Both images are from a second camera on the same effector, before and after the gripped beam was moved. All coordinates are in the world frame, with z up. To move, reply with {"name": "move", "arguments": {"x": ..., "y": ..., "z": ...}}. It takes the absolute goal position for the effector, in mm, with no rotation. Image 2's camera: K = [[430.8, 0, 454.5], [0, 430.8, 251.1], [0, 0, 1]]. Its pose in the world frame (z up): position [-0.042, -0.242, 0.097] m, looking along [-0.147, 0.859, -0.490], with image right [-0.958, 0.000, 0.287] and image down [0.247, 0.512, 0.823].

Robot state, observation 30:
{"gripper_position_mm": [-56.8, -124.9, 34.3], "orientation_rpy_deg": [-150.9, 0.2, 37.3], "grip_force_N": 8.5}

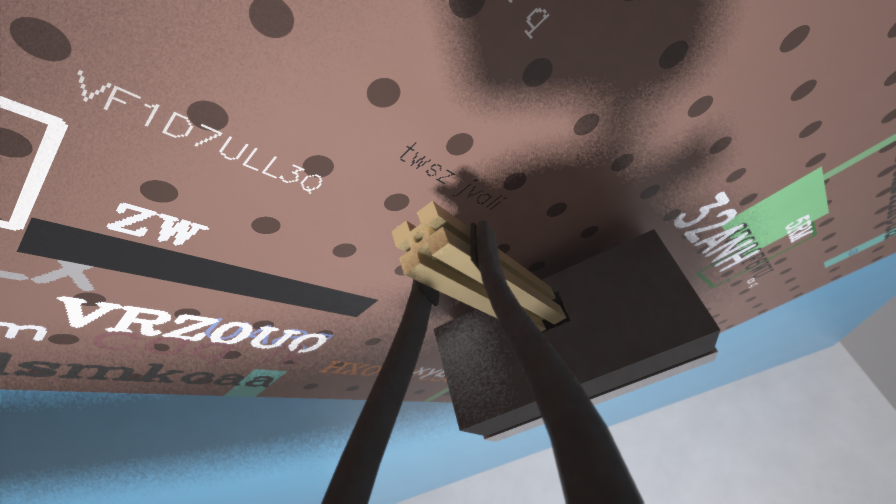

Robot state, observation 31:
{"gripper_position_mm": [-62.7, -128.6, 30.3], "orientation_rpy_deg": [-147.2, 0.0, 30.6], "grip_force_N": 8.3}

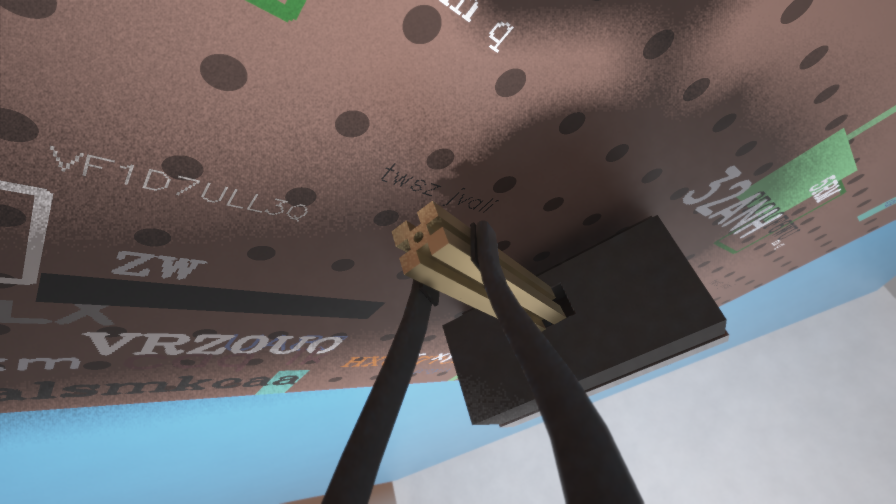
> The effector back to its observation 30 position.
{"name": "move", "arguments": {"x": -56.8, "y": -124.9, "z": 34.3}}

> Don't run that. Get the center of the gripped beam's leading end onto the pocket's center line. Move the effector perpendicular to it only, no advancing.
{"name": "move", "arguments": {"x": -62.2, "y": -128.3, "z": 21.0}}

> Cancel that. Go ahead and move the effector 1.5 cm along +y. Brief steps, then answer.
Now at [-62.7, -128.6, 30.3]
Move by [0.0, 15.0, 0.0]
x: -62.7 + 0.0 = -62.7
y: -128.6 + 15.0 = -113.6
z: 30.3 + 0.0 = 30.3
Answer: {"name": "move", "arguments": {"x": -62.7, "y": -113.6, "z": 30.3}}
